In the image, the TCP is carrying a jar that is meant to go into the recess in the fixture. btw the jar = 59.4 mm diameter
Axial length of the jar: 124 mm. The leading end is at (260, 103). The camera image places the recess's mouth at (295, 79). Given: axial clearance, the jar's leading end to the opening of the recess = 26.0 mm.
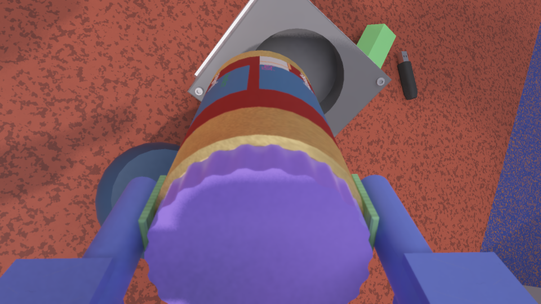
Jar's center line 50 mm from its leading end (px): (260, 140)
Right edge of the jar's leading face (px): (309, 94)
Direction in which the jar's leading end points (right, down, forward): [-0.02, -0.45, 0.89]
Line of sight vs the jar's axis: 19 degrees
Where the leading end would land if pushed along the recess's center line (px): (260, 90)
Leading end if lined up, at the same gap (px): (299, 92)
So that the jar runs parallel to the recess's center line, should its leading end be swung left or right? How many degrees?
0 degrees
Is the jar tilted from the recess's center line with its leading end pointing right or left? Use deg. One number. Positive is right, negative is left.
0
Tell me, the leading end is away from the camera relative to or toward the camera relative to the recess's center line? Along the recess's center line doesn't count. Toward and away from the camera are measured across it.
Away
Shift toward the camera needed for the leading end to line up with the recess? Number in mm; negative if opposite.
2
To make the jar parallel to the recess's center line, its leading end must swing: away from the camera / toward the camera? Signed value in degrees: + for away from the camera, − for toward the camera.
0
